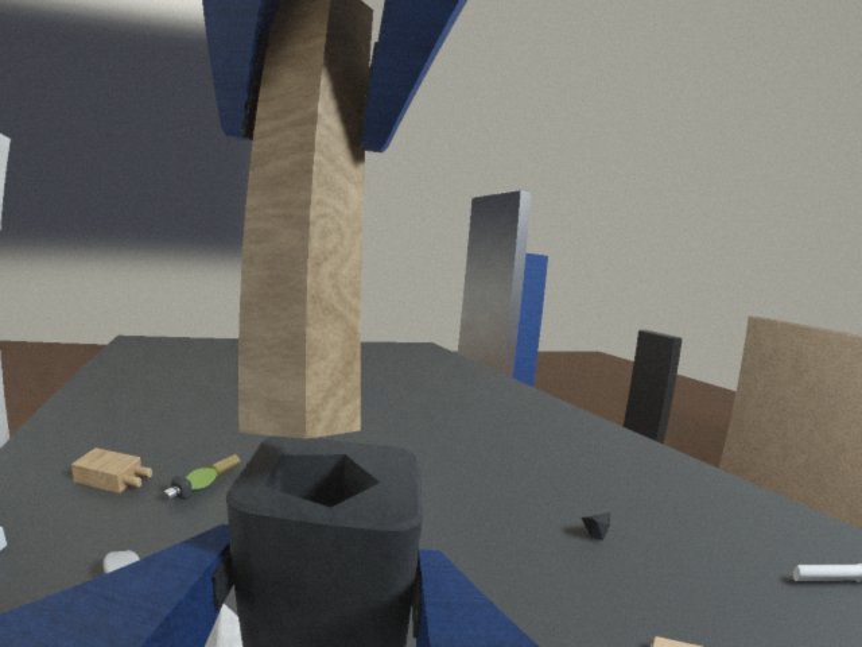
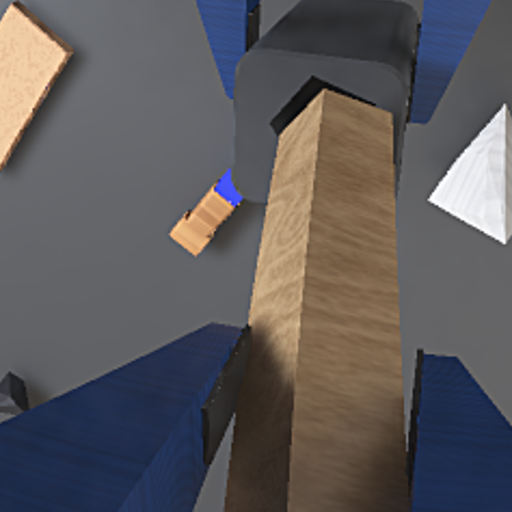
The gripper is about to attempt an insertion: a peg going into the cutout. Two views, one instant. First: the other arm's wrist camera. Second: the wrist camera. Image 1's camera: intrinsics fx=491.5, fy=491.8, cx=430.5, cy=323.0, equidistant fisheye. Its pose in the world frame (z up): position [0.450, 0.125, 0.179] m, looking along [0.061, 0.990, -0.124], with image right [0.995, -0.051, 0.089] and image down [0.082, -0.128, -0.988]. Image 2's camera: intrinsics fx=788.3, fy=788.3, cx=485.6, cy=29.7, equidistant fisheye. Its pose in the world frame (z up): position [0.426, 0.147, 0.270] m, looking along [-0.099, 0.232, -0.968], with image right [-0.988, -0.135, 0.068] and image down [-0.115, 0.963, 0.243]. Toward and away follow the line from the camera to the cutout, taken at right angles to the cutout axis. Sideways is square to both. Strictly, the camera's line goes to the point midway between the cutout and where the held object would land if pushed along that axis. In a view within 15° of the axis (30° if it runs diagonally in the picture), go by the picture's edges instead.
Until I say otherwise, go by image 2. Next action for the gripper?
Tilt the peg's back end 9.2 degrees left and 12.1 degrees closer to the camera, pivoting on its tip. Move the peg 2.8 mm left and 2.9 mm farther from the camera. Then guide it straight in.
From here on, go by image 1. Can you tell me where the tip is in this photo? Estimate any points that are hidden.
(298, 429)
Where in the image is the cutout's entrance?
(320, 476)
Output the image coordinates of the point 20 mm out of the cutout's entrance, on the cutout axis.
(326, 359)
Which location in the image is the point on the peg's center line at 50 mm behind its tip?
(309, 127)
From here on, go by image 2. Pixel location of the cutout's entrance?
(325, 130)
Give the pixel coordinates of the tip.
(340, 139)
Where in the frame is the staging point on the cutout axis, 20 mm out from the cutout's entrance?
(307, 174)
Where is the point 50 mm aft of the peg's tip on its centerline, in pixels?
(326, 387)
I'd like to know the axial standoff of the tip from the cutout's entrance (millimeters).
8.9 mm
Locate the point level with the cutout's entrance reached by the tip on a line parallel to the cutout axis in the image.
(346, 122)
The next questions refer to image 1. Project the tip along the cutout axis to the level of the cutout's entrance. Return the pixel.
(297, 478)
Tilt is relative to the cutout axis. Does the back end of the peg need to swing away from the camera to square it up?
No
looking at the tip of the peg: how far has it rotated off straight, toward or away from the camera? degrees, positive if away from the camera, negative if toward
-14.8°
